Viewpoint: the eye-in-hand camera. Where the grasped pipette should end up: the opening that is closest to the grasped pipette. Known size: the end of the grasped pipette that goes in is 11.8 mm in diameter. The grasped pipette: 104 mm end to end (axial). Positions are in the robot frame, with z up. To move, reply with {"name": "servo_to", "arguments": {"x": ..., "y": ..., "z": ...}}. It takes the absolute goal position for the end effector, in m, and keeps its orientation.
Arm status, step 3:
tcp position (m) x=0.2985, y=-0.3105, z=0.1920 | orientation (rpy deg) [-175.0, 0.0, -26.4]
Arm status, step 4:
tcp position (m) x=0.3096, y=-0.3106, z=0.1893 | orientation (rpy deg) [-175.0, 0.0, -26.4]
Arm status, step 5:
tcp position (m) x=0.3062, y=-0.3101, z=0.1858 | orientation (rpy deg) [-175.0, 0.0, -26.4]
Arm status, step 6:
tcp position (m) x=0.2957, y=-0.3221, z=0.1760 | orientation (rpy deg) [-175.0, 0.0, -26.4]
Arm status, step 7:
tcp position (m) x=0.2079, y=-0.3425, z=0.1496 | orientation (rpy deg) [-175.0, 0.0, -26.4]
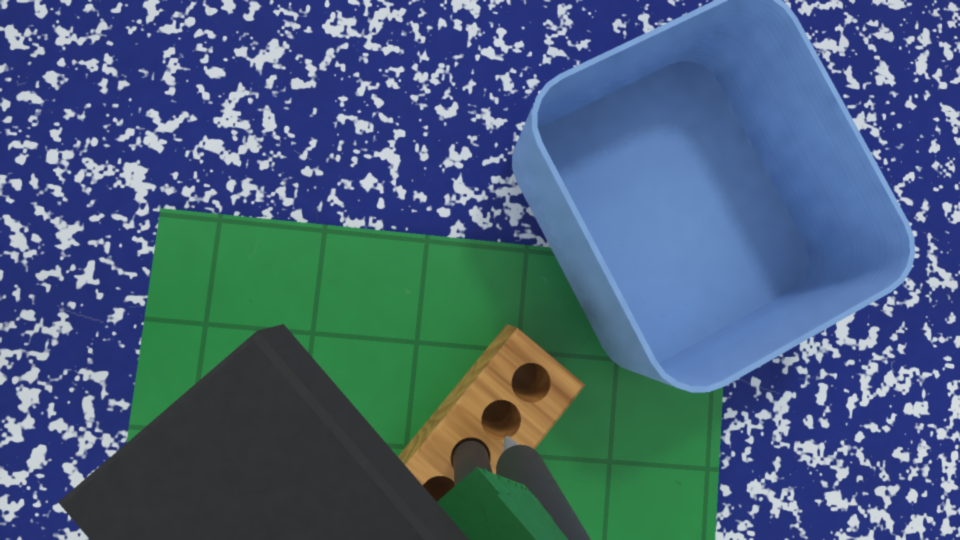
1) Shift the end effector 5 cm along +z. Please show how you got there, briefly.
Now at x=0.2079, y=-0.3425, z=0.1496
Move by x=0.0000, y=0.0000, z=0.0500
x: 0.2079 + 0.0000 = 0.2079
y: -0.3425 + 0.0000 = -0.3425
z: 0.1496 + 0.0500 = 0.1996
Final answer: {"name": "servo_to", "arguments": {"x": 0.2079, "y": -0.3425, "z": 0.1996}}
